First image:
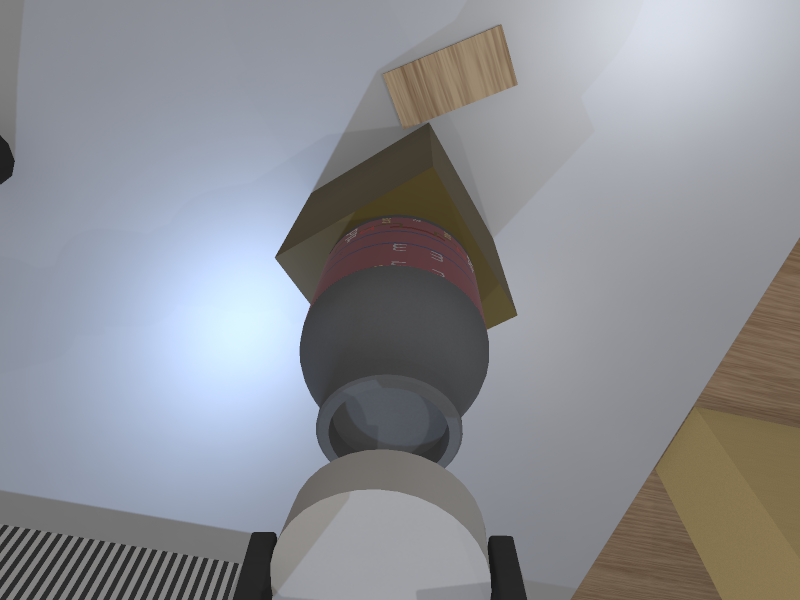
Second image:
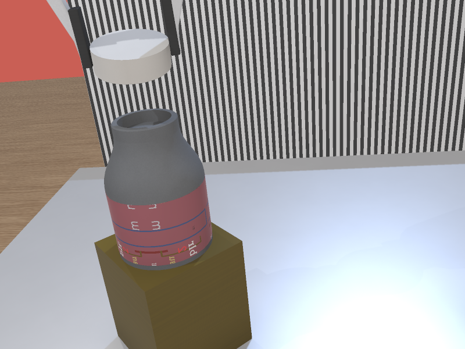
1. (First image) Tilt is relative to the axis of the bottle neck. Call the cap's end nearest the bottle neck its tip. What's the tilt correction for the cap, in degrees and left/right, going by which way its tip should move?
3° left
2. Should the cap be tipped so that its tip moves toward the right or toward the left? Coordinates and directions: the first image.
Its tip should move toward the left.
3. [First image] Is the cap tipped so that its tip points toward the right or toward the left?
Its tip points toward the right.
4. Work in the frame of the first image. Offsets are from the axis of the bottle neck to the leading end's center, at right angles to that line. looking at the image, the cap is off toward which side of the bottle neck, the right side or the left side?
the right side
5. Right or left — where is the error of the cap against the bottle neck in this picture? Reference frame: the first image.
Right
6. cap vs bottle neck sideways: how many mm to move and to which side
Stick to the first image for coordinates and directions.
1.1 mm, left
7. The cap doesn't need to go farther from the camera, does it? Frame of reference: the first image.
No, it doesn't.
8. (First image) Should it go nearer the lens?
Yes
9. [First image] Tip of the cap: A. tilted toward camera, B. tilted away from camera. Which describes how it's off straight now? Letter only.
B
